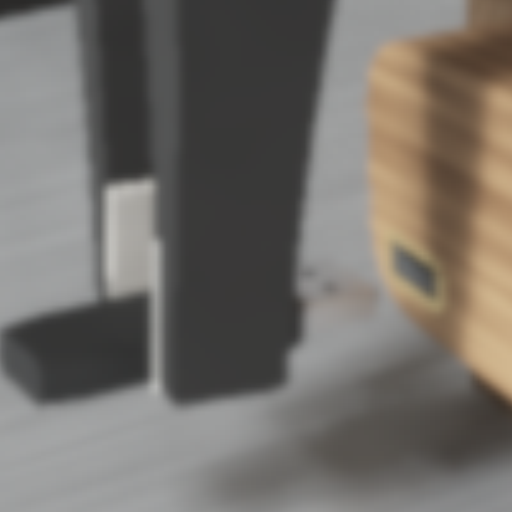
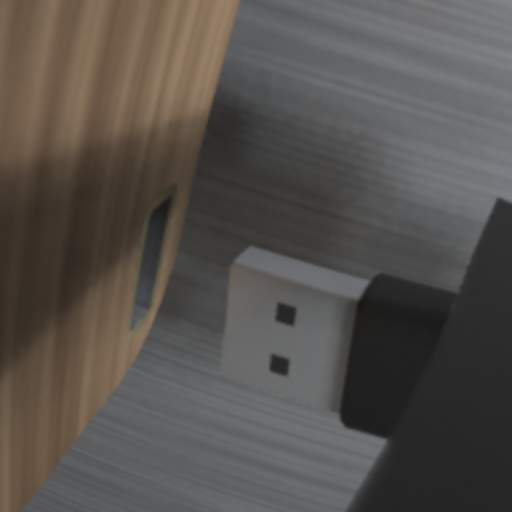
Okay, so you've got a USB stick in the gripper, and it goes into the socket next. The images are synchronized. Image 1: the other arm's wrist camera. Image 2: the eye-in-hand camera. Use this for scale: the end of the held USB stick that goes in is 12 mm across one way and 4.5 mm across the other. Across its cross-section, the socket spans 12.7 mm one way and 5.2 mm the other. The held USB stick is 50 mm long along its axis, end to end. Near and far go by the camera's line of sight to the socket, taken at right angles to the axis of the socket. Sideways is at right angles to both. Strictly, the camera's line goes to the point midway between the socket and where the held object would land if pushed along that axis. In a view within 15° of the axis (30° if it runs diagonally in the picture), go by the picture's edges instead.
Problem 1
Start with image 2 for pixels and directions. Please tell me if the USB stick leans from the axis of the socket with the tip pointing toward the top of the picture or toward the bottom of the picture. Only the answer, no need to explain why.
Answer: Down
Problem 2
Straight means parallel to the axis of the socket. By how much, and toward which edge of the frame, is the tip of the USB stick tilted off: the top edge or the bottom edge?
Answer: 3° toward the bottom edge
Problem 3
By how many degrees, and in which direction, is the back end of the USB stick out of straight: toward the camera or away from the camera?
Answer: 8°, toward the camera
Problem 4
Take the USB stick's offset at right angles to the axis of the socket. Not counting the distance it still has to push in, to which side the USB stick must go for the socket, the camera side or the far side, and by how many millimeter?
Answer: To the camera side, 2 mm.
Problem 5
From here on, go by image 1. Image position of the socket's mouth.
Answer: (413, 270)
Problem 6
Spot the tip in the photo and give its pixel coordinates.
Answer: (352, 287)
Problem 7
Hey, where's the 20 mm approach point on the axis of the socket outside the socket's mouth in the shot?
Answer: (282, 304)
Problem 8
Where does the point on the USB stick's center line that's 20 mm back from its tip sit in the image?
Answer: (226, 317)
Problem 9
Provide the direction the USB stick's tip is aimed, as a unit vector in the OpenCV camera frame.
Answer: [0.83, -0.24, 0.50]
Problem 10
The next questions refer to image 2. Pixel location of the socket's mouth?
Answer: (149, 263)
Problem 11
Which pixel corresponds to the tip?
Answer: (233, 311)
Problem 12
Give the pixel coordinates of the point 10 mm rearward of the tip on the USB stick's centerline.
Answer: (335, 343)
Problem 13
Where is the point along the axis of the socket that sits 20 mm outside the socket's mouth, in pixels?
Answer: (355, 343)
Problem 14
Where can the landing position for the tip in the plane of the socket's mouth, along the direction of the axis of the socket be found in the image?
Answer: (151, 277)
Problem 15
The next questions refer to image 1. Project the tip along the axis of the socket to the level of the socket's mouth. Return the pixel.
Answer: (406, 273)
